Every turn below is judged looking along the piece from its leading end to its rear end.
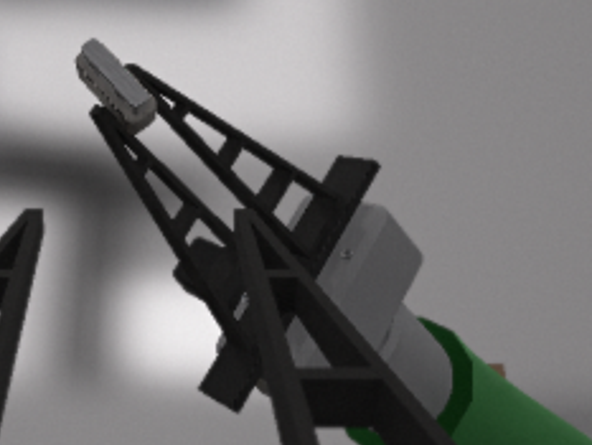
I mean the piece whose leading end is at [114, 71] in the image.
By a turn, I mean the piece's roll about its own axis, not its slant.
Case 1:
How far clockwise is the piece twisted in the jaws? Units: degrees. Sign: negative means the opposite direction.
16
